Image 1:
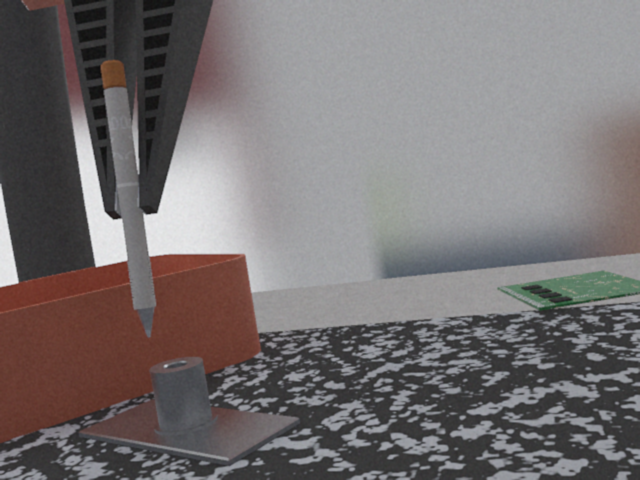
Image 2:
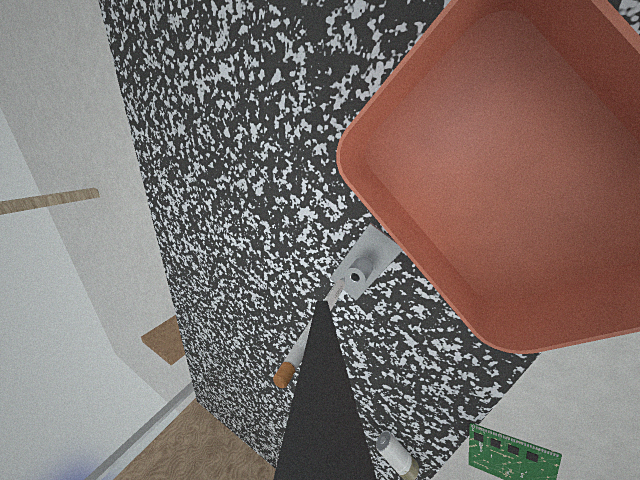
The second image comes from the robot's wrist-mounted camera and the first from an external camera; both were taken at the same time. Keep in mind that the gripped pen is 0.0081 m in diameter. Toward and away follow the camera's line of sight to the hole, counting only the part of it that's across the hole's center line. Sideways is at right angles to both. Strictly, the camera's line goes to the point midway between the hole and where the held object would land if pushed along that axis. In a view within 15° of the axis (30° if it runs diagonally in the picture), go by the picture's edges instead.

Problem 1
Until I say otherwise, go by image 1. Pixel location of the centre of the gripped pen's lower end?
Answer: (149, 337)
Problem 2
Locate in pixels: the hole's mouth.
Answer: (176, 364)
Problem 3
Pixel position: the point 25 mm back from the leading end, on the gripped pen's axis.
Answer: (140, 270)
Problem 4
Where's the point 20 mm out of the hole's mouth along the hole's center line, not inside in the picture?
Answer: (167, 313)
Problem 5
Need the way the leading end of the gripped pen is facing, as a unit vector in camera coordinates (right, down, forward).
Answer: [0.13, 0.99, 0.01]
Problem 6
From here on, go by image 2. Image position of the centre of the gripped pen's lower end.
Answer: (344, 276)
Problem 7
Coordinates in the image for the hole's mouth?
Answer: (354, 277)
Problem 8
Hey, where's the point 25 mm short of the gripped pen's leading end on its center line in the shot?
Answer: (334, 293)
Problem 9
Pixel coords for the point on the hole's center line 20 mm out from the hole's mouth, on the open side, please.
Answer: (346, 289)
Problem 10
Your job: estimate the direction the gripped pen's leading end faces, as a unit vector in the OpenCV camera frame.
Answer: [0.40, -0.39, 0.83]
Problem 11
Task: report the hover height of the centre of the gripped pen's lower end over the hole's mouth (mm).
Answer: 12.7
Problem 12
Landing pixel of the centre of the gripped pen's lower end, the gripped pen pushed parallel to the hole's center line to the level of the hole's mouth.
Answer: (350, 269)
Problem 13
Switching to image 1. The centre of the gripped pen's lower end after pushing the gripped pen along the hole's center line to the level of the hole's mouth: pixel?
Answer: (154, 370)
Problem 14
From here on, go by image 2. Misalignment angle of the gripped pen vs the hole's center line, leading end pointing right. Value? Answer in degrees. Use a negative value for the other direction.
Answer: -5
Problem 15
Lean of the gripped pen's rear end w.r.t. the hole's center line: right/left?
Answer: Right
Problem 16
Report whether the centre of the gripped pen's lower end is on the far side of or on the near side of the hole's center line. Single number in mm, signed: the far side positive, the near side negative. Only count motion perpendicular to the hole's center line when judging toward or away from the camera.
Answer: -3.8
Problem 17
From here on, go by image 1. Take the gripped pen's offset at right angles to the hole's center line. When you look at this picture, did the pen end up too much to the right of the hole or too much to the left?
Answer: left
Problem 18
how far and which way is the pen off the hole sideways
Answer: 8.0 mm left
